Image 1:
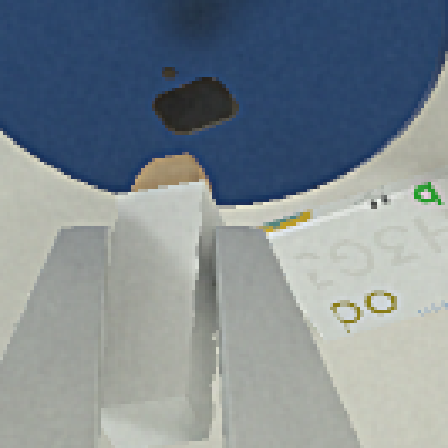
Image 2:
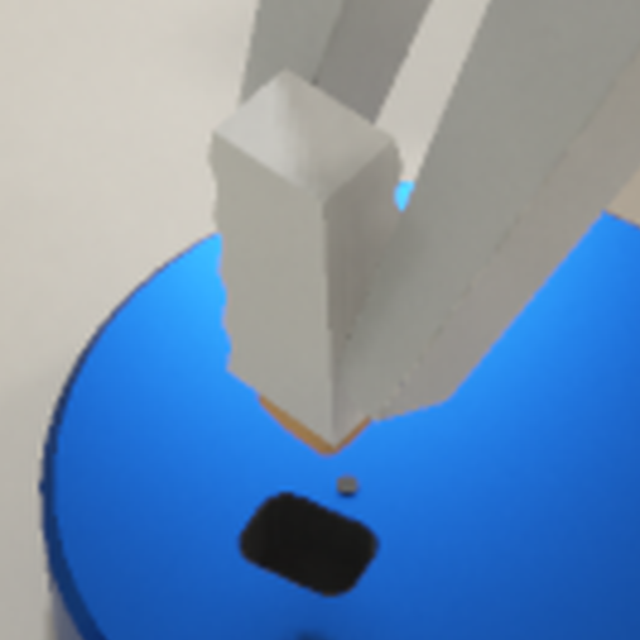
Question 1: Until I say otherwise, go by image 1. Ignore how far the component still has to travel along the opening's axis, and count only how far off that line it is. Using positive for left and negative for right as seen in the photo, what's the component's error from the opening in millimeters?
+2 mm
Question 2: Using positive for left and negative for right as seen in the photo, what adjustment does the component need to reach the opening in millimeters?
-2 mm
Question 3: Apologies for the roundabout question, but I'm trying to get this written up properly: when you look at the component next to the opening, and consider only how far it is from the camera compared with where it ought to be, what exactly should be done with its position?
Move it farther from the camera
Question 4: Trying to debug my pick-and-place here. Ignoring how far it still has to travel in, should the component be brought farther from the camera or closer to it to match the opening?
Farther
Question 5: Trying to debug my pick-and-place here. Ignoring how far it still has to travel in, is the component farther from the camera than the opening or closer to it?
Closer
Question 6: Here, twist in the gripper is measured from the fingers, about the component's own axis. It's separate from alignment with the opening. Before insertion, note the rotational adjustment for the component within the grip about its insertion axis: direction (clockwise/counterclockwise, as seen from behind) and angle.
Clockwise, 18°
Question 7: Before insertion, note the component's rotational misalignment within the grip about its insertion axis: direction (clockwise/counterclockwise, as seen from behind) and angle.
Counterclockwise, 18°
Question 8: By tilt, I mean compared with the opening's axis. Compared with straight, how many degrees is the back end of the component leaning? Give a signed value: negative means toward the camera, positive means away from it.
+2°
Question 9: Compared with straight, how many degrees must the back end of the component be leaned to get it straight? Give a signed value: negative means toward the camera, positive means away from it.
-2°
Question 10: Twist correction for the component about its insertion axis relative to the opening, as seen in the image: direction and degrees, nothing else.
counterclockwise 13°
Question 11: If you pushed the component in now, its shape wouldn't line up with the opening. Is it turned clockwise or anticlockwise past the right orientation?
It's turned clockwise past it.
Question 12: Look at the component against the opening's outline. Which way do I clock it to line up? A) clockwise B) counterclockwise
B
